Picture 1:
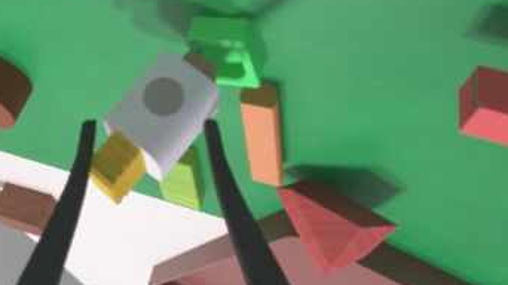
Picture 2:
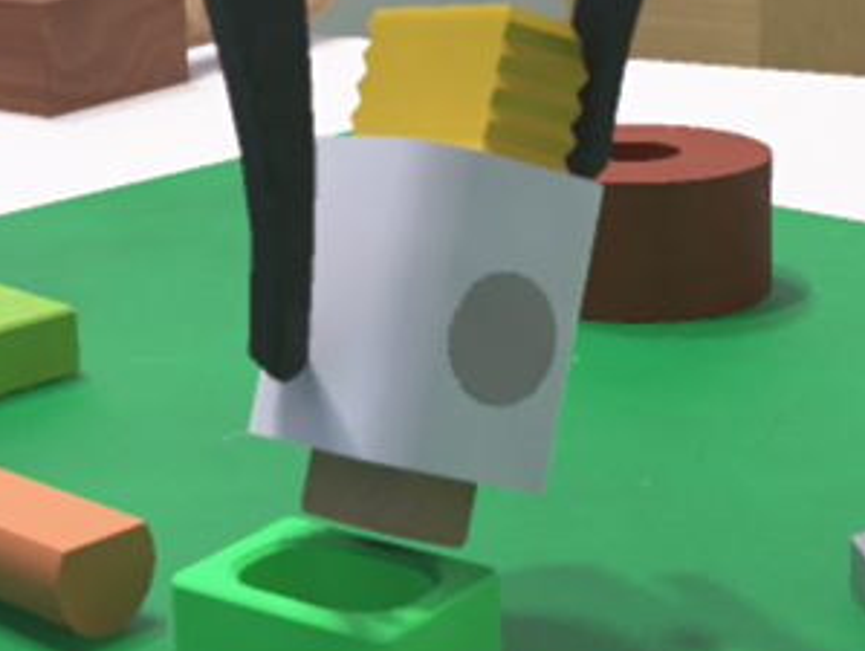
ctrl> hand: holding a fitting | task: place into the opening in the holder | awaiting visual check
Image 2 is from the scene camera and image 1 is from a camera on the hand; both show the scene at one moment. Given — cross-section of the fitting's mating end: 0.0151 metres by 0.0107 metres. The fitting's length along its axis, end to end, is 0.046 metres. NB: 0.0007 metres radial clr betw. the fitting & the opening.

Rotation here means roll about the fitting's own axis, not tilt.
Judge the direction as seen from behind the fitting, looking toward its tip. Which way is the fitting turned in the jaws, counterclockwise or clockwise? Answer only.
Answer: counterclockwise
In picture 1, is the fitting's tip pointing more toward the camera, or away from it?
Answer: away
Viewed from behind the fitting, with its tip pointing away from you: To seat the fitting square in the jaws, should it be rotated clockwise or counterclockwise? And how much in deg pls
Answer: clockwise, 4°
